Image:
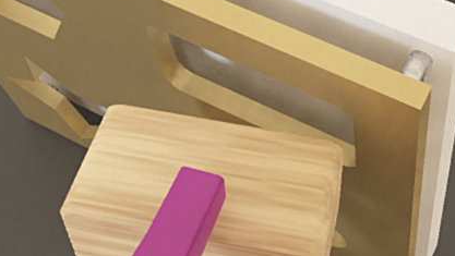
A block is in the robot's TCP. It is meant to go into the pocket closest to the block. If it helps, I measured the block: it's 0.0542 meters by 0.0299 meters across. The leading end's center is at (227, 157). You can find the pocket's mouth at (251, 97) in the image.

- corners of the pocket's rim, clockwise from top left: (141, 20), (352, 113), (356, 171), (168, 85)
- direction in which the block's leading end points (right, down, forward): [0.17, -0.67, 0.72]
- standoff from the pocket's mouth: 15.7 mm
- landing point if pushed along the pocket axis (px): (261, 102)
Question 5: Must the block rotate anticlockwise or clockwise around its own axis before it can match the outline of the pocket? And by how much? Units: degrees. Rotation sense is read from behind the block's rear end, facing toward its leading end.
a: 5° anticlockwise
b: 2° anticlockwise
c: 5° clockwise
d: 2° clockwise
b
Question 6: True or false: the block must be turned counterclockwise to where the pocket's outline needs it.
True
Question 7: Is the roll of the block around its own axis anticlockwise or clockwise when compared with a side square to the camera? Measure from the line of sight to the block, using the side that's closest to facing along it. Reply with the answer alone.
anticlockwise
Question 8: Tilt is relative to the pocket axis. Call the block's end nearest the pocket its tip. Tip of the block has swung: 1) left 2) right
1
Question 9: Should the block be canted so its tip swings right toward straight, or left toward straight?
Right
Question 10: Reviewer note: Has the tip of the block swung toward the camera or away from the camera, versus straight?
The tip has swung 16° away from the camera.
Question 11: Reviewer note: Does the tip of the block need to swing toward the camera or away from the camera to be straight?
The tip needs to swing 16° toward the camera.
